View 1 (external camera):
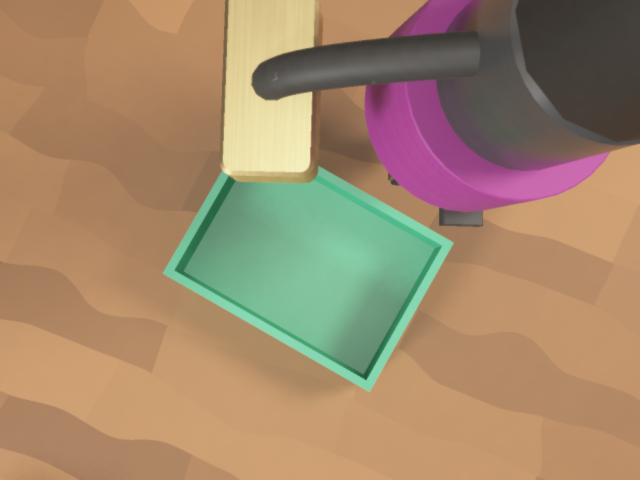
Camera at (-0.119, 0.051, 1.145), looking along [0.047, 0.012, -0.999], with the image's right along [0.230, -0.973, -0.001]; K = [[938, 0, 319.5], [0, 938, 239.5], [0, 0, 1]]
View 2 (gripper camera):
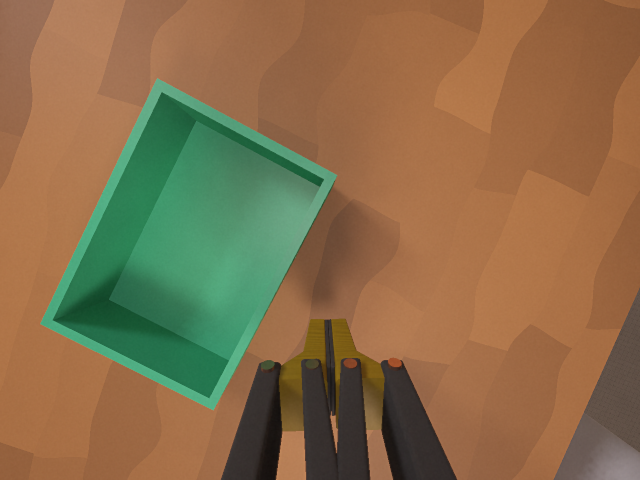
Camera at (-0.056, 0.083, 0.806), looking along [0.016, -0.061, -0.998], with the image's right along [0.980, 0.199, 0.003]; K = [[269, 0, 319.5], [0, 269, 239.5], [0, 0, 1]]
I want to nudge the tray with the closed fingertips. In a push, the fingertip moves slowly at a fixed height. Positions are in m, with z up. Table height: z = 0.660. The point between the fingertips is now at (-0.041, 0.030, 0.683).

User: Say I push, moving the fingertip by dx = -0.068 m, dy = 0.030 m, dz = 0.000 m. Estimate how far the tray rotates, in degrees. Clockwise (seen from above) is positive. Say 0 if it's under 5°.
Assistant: 0

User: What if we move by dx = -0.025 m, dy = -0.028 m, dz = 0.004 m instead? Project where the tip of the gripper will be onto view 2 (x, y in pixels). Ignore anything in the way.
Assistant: (263, 390)

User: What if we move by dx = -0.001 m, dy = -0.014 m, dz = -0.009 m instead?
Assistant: (320, 359)

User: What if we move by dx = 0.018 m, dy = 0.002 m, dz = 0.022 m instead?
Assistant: (376, 368)

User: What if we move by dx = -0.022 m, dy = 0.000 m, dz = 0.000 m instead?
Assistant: (282, 330)

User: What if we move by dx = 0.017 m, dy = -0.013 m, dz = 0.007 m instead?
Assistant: (360, 381)
